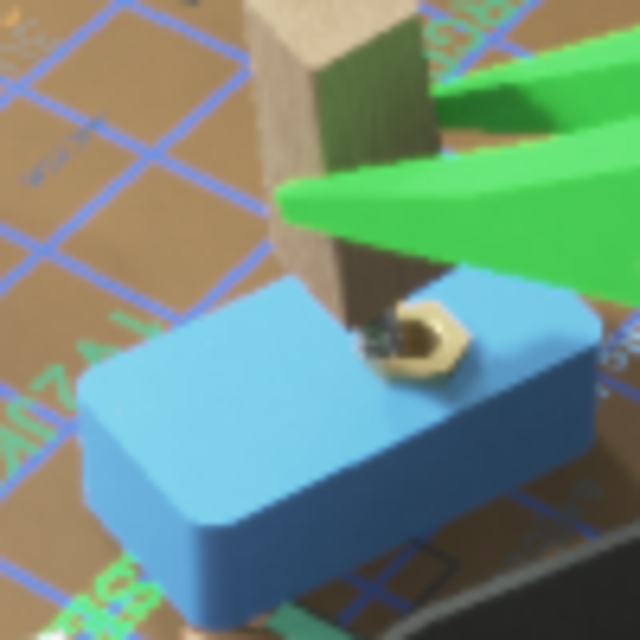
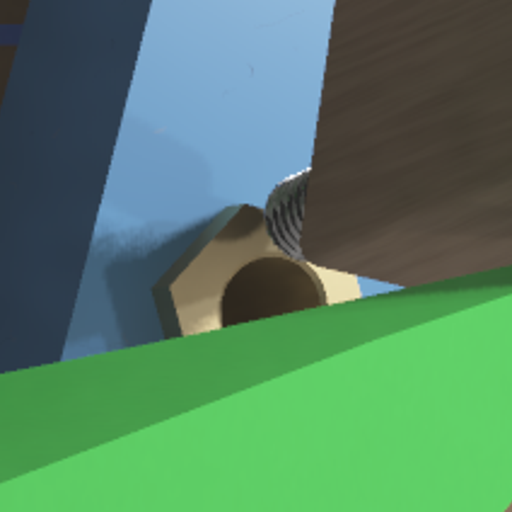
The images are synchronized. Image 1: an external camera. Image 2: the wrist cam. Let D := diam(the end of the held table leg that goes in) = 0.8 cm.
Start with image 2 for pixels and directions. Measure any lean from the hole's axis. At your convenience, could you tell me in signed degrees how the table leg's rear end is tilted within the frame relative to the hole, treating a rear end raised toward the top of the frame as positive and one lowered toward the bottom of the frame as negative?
+9°
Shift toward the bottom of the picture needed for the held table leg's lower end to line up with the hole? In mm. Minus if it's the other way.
7.6
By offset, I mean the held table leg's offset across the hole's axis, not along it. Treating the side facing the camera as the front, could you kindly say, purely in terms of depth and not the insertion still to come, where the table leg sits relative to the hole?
Behind it
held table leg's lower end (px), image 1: (378, 344)
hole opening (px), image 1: (413, 337)
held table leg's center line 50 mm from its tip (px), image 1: (350, 144)
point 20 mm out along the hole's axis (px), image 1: (415, 250)
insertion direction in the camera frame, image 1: [-0.01, 0.66, 0.75]
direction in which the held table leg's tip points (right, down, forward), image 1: [0.09, 0.57, 0.82]
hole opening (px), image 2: (274, 310)
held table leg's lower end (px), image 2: (303, 220)
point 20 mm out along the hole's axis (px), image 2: (400, 298)
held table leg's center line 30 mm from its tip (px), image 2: (496, 134)
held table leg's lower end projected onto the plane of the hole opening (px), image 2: (283, 222)
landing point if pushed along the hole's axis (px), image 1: (378, 359)
